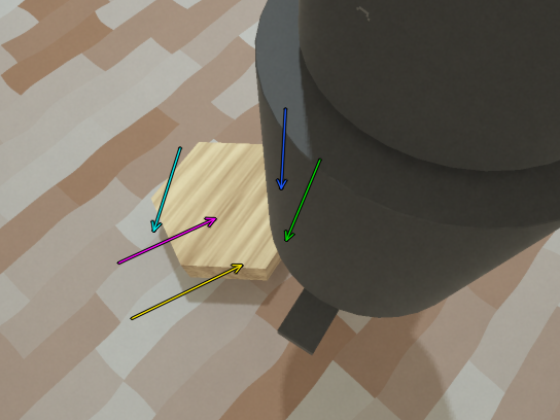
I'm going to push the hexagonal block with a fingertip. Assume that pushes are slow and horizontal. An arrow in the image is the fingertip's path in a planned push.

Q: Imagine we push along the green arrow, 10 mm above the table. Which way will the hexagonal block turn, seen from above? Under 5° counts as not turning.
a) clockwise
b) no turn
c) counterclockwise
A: a
